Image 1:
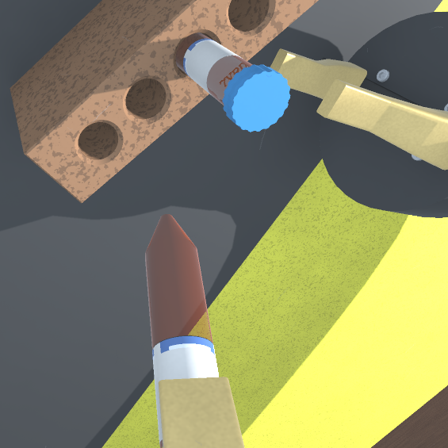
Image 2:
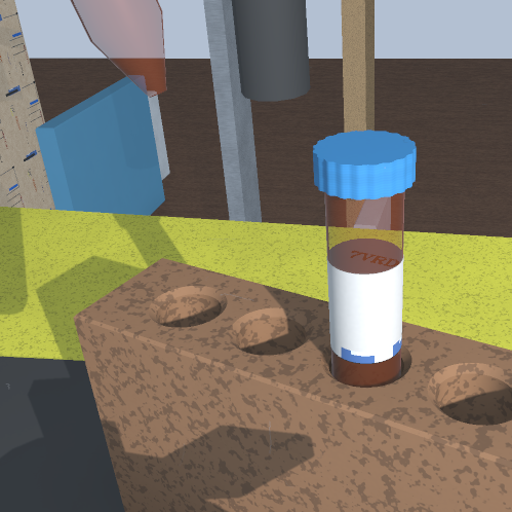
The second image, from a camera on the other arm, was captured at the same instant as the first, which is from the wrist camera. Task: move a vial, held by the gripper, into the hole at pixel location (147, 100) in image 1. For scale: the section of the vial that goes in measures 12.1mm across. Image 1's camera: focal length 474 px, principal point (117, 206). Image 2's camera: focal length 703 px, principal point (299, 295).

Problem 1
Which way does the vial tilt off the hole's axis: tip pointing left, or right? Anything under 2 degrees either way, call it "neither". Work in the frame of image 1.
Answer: Right
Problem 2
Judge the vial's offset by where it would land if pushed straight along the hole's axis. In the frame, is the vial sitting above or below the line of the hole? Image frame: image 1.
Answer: Below
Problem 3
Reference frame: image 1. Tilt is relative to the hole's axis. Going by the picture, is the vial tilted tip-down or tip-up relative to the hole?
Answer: tip-up
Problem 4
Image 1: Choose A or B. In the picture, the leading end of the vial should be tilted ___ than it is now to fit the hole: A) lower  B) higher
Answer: A
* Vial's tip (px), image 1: (166, 217)
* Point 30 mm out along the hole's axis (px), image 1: (182, 142)
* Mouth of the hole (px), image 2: (270, 330)
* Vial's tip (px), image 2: (158, 93)
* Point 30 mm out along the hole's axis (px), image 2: (256, 180)
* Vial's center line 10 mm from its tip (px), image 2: (129, 32)
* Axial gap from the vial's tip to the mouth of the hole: 44 mm
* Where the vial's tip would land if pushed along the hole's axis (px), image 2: (194, 322)
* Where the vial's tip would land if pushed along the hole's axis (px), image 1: (119, 141)
